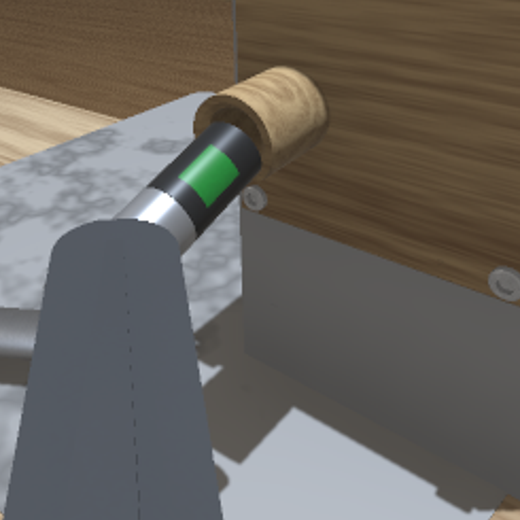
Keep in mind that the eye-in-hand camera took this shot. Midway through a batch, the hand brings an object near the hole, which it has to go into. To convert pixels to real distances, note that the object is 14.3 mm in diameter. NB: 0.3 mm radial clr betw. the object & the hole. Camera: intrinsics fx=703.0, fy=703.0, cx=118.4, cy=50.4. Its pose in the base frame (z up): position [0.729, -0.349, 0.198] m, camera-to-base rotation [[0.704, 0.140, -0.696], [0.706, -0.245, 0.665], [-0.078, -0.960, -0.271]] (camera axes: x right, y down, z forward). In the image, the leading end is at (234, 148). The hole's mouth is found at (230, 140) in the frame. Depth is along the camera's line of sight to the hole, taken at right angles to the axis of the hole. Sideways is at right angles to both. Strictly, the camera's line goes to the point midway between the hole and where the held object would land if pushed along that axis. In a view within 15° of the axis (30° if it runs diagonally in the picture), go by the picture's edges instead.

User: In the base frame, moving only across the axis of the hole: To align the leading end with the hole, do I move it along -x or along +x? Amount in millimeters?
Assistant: -x, 5.0 mm
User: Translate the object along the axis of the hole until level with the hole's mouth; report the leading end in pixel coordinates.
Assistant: (249, 139)
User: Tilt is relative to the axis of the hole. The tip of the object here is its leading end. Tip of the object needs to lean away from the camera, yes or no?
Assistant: Yes
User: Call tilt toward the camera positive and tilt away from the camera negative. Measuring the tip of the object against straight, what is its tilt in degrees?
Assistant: +11.3°
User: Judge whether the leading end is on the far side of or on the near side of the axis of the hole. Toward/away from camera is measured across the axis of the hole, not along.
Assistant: near side
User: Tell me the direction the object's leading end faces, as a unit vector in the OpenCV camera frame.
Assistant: [0.67, -0.51, 0.54]
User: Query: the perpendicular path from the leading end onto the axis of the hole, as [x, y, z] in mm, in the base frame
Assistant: [-5.0, 0.0, -1.5]
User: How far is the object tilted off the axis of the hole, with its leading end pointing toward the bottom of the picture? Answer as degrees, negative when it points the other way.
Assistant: -13.1
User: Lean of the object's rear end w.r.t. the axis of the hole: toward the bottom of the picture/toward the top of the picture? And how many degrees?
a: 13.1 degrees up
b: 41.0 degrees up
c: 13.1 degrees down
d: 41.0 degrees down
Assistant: c
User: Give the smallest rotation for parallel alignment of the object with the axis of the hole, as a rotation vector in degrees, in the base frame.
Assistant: [-17, 0, 1]
